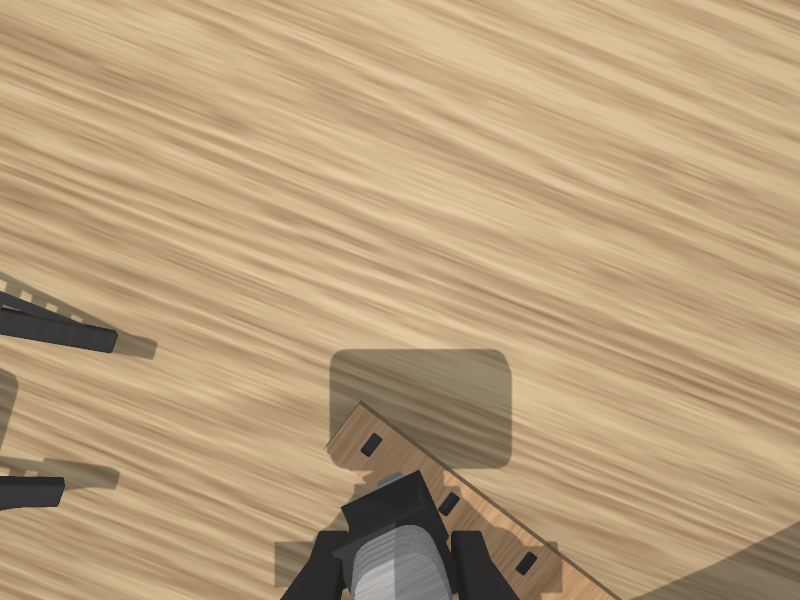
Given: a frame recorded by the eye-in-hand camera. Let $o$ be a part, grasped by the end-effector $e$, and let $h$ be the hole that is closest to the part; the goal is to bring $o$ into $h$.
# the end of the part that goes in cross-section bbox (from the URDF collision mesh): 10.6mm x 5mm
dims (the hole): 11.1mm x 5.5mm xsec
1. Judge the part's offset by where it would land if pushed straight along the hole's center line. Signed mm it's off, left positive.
-10.4 mm
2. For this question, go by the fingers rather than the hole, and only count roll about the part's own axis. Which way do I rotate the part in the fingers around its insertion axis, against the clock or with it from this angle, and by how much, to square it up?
With the clock, 24°
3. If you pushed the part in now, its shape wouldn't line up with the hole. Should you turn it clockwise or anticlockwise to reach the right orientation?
Turn it anticlockwise.
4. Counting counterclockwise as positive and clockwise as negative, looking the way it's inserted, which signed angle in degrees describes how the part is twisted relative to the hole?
-28°
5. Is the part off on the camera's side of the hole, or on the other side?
the other side
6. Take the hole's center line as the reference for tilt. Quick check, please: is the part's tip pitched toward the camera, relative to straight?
No
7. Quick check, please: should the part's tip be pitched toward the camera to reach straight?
Yes
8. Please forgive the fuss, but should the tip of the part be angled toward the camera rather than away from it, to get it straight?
Yes
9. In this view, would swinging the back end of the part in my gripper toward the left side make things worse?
No
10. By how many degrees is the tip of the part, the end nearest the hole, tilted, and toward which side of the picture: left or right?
3° to the left
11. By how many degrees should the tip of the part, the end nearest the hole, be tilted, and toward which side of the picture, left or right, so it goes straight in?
3° to the right
